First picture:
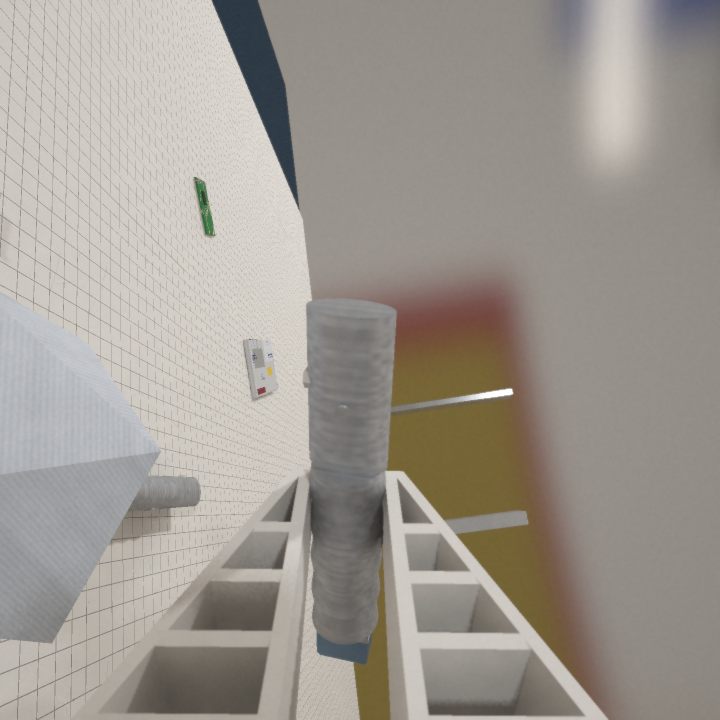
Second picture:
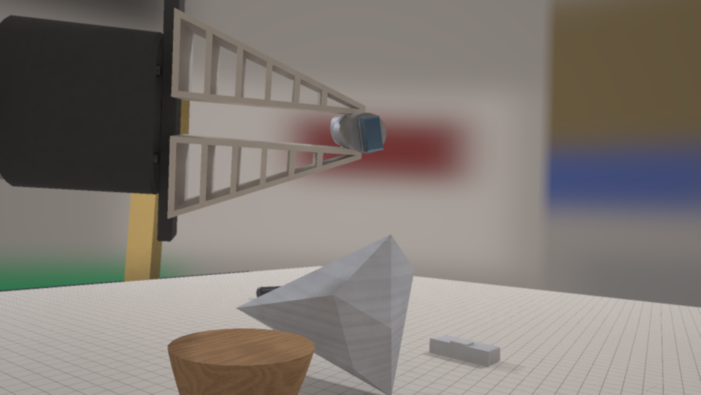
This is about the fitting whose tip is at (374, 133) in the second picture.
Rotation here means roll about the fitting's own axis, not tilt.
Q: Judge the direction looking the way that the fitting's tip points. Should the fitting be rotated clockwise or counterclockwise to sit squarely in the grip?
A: counterclockwise
